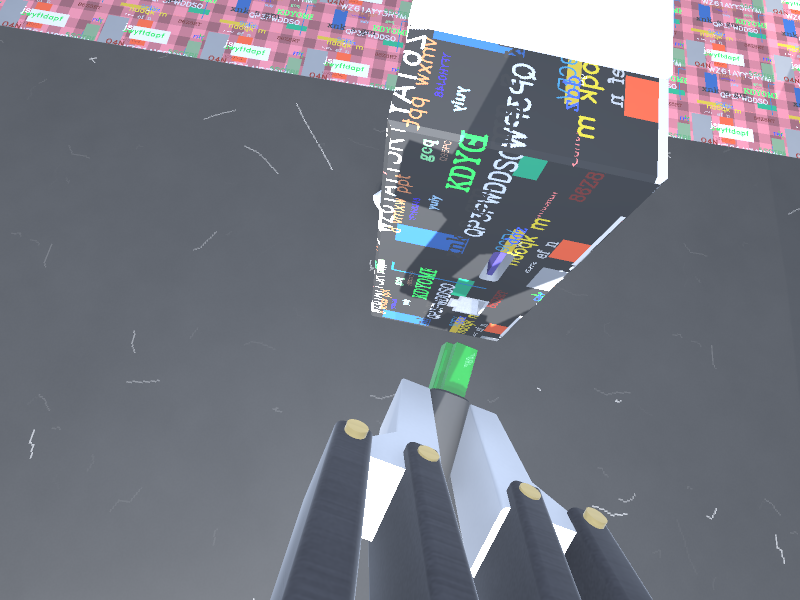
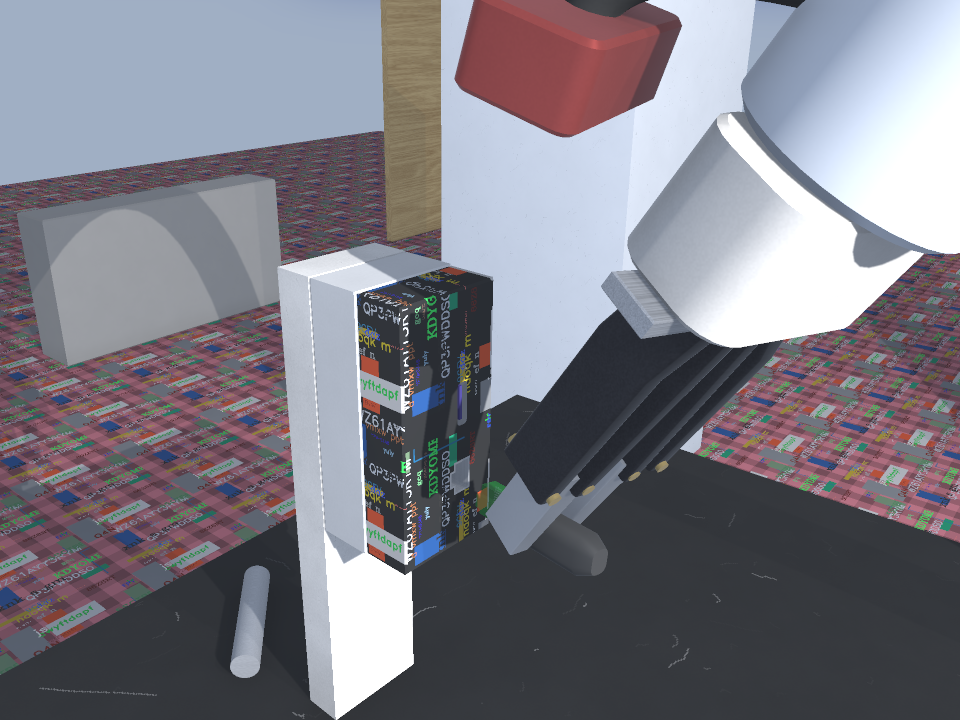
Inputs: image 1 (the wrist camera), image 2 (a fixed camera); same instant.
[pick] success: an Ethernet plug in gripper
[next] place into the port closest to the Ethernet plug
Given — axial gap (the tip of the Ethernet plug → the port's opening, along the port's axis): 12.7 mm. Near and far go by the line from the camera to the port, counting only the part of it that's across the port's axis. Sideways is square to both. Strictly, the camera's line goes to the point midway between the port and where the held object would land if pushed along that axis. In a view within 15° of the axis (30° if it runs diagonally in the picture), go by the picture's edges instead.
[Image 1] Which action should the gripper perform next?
Tilt the Ethernet plug's back end 7.5 deg to the right and 3.0 deg away from the viewer, pivoting on its tip. Roll it 7.9 deg anticlockwise, as seen from its back end. Move the Ethernet plug 0.7 mm to the right and 4.1 mm toward the viewer. Then guide it straight in.
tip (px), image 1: (461, 349)
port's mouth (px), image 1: (469, 306)
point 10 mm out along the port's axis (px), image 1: (465, 337)
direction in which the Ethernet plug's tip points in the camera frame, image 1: [0.32, -0.88, 0.36]
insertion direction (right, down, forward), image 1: [0.19, -0.92, 0.34]
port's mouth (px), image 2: (461, 475)
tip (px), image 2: (486, 496)
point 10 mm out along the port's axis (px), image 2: (481, 484)
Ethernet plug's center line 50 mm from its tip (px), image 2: (585, 554)
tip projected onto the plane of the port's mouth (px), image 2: (461, 484)
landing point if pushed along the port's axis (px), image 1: (467, 310)
